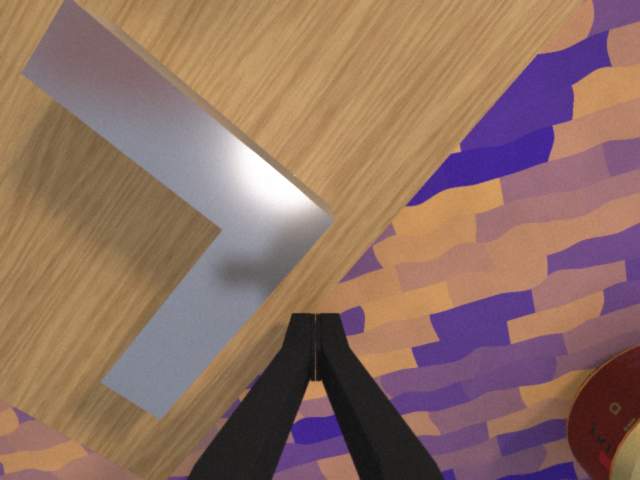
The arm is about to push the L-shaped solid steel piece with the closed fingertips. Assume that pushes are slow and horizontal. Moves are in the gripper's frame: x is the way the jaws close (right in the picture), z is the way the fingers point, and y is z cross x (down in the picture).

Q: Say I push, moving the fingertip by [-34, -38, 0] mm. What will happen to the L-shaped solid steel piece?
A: It slides along with almost no turn.

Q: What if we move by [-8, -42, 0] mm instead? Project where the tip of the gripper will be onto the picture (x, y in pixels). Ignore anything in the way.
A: [295, 233]
